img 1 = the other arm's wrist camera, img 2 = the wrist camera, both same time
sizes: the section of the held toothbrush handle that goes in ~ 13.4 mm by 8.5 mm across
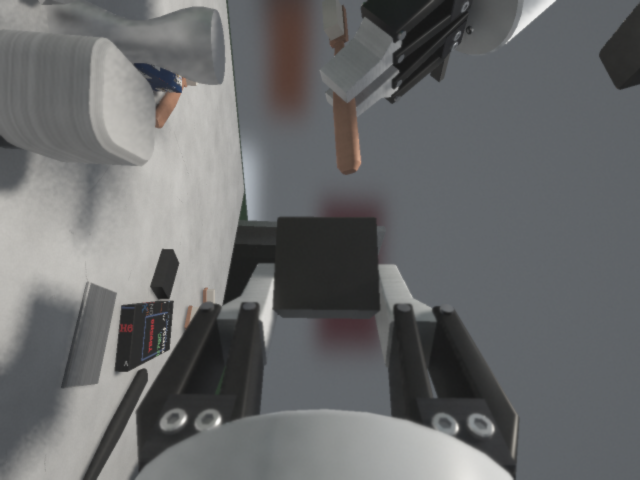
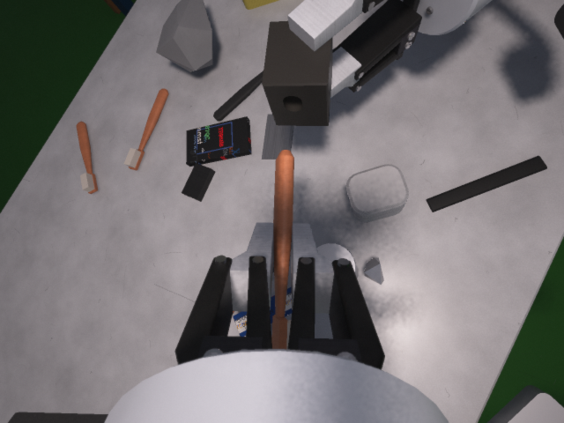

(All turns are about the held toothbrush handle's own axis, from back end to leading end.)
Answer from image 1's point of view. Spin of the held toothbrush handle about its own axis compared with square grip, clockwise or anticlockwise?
Anticlockwise
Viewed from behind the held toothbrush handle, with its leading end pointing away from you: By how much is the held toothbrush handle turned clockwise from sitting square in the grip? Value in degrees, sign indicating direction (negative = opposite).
19
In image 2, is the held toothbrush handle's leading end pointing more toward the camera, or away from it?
Away
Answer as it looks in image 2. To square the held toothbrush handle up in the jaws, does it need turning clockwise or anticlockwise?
Anticlockwise
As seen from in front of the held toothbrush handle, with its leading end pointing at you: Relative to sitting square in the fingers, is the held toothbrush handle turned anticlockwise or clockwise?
Anticlockwise
